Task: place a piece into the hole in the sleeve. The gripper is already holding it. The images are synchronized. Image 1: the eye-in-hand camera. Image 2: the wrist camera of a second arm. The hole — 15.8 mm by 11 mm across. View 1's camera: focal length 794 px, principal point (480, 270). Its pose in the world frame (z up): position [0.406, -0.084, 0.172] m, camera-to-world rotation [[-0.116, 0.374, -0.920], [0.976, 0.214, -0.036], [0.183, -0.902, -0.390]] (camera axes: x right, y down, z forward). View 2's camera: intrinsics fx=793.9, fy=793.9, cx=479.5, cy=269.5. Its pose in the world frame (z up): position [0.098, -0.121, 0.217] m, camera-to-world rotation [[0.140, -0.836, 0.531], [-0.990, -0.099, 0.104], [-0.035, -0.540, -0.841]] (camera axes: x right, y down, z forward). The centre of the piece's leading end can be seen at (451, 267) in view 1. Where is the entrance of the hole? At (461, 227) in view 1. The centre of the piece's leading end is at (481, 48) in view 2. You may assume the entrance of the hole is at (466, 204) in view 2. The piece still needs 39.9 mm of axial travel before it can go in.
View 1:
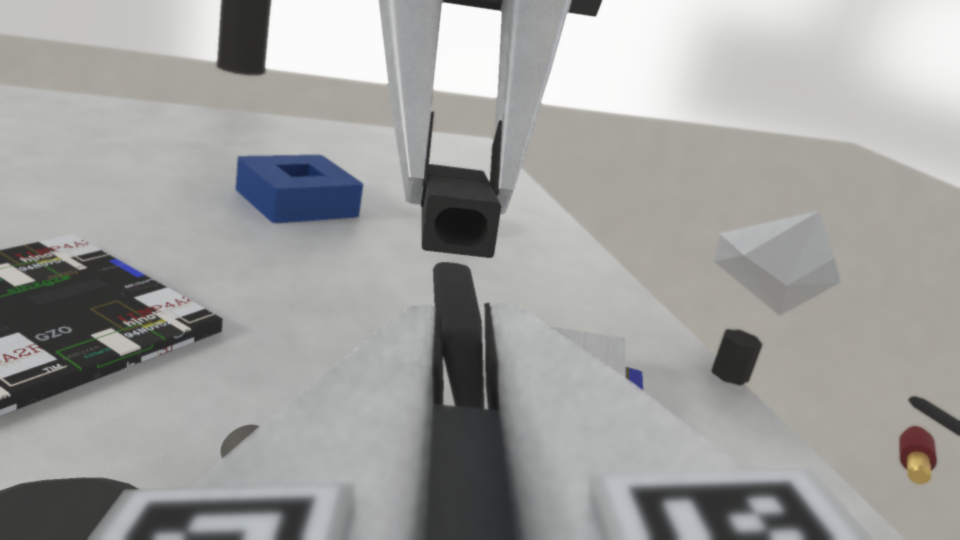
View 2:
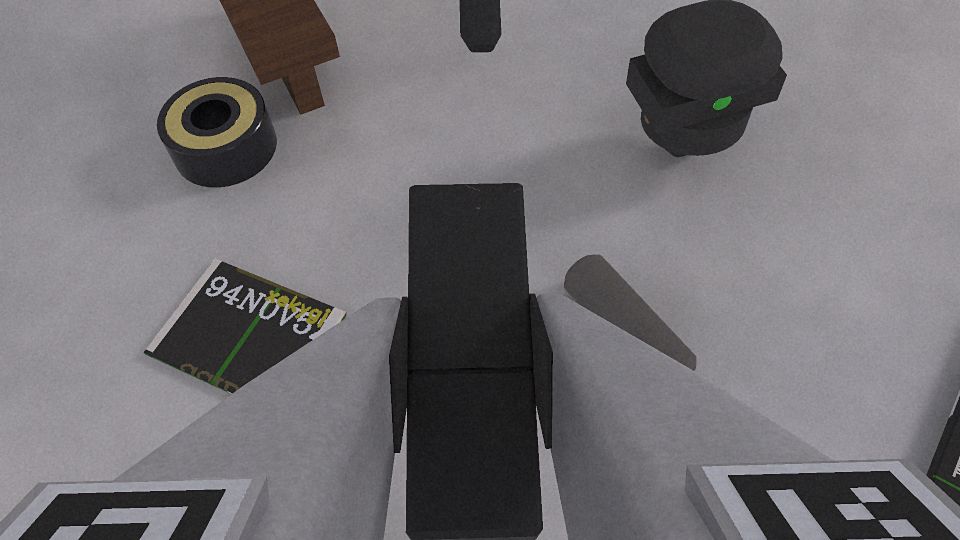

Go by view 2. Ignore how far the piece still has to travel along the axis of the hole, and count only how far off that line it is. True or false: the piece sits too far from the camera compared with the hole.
True

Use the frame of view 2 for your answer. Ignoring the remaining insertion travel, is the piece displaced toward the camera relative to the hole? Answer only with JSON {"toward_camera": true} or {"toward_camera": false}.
{"toward_camera": false}
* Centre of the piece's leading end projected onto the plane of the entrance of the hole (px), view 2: (487, 208)
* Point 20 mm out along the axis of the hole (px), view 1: (465, 243)
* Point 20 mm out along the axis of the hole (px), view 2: (464, 120)

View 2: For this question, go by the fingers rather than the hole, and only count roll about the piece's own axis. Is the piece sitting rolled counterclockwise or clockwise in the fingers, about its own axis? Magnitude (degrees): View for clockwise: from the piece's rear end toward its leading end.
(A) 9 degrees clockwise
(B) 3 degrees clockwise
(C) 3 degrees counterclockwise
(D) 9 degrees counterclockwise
A
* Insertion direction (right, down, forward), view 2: [0.03, 0.91, -0.41]
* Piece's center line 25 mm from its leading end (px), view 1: (455, 299)
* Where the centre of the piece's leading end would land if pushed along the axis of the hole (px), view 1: (446, 230)
